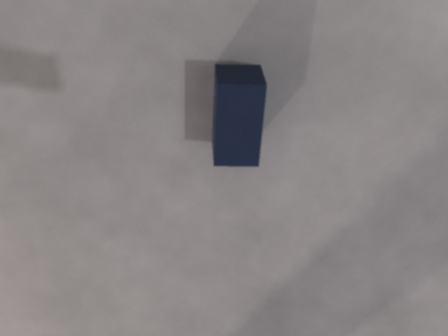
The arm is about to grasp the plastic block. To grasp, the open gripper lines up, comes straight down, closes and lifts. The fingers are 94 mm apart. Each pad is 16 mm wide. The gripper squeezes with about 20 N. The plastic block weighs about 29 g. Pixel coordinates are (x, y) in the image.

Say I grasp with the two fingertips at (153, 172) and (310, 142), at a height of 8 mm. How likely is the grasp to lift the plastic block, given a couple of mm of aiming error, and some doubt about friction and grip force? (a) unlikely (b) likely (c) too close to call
c
